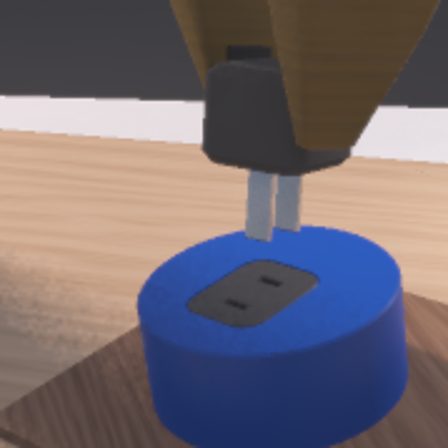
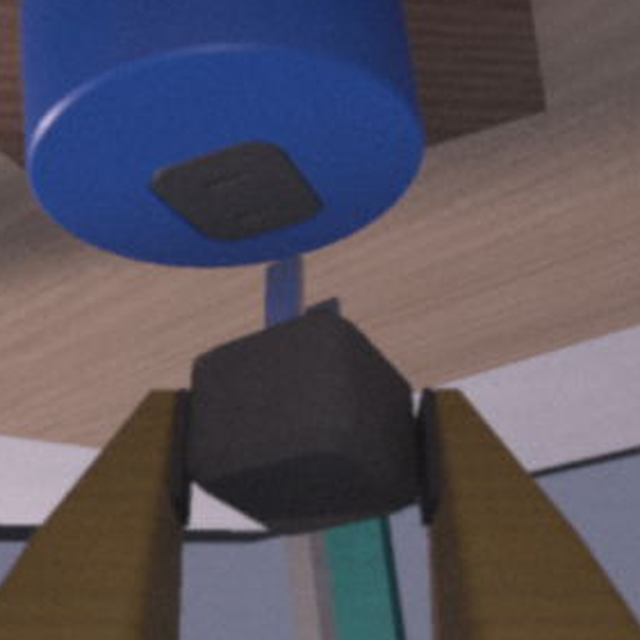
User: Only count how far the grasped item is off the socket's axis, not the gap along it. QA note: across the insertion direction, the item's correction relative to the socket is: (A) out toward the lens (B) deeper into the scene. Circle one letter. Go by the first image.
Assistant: B
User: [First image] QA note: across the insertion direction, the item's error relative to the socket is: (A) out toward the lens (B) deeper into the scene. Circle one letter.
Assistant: A
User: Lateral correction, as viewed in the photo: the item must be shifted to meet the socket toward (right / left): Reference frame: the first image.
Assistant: Left
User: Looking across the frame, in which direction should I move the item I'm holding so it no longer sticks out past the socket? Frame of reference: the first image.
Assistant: To the left.
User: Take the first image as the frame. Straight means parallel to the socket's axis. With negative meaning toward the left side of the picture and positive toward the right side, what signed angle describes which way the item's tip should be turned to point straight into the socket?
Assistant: +10°
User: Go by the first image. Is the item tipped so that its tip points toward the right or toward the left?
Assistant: Its tip points toward the left.
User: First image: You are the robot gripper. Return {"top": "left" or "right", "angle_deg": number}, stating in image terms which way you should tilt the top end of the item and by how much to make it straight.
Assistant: {"top": "left", "angle_deg": 10}
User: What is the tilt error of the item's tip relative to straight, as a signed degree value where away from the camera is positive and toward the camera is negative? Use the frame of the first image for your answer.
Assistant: -12°
